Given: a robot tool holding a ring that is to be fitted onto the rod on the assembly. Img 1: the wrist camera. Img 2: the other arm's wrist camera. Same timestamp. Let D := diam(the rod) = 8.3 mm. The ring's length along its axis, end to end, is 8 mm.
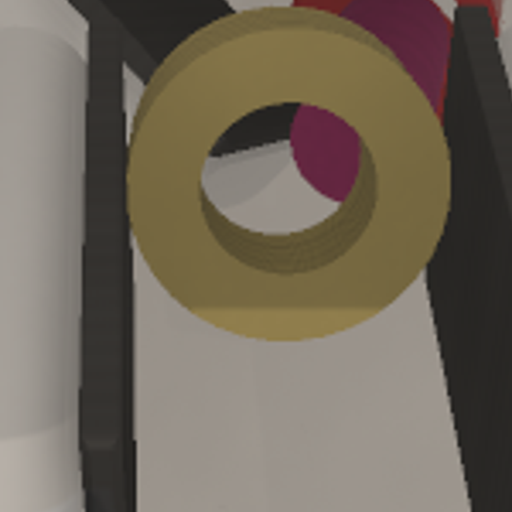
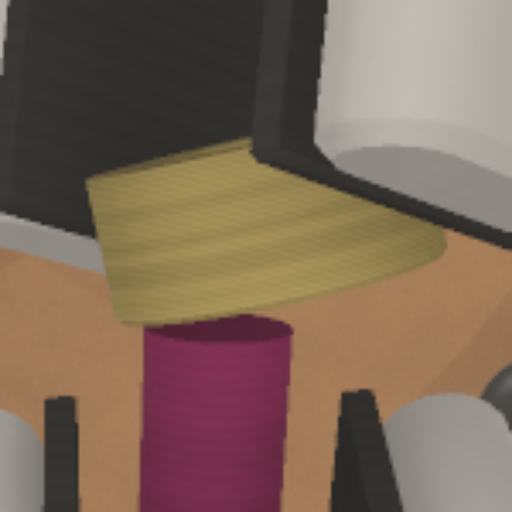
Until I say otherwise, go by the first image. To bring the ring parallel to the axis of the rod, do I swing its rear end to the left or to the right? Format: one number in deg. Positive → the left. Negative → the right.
10
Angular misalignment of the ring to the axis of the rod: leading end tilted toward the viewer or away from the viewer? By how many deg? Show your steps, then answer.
Leading end at (278,155)
10 mm back along its center line: (292,201)
If it were straight, that would be at (250,221)
The difference has a component of 30.3 px toward the viewer
At about 16.94 px/mm, that's 30.3 / 16.94 = 1.8 mm
Its rear end leans asin(1.8 / 10) = 10° that way, so its leading end points away from the viewer
So: 10° away
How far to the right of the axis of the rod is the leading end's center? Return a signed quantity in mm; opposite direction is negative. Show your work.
Leading end at (278,155), rod at (358,142)
Gap along the axis ≈ 3.0 mm
Pushed straight on, it lands at (286,138)
Its miss has a component of 69.4 px to the left
Scale that way ≈ 16.53 px/mm
Offset = 69.4 / 16.53 = 4.2 mm
So: -4.2
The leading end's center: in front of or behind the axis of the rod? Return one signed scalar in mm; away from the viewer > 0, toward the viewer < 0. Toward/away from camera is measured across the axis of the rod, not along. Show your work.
The first image: leading end at (278,155), rod at (358,142)
The second image: leading end at (279,285), rod at (218,326)
Let g be the gap along the axis, d the offset away from the first image's camera, and s the offset to the right in the first image
s ≈ -4.2 mm
In the first image it looks 2.1 mm out along the axis: 0.36 g + 0.93 d + 0.05 s = 2.1
In the second image it looks 2.2 mm out along the axis: 0.98 g + 0.1 d + 0.19 s = 2.2
Solving: g = 2.9 mm, d = 1.4 mm
So: 1.4
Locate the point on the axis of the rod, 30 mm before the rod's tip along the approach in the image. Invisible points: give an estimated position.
(283,377)
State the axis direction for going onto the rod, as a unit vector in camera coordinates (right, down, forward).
[0.23, -0.44, 0.87]
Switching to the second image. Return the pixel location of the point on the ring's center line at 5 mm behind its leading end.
(261,191)
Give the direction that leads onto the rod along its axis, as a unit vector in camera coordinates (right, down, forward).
[-0.01, 0.92, 0.39]
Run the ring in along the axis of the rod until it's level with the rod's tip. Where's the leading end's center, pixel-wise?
(275,340)
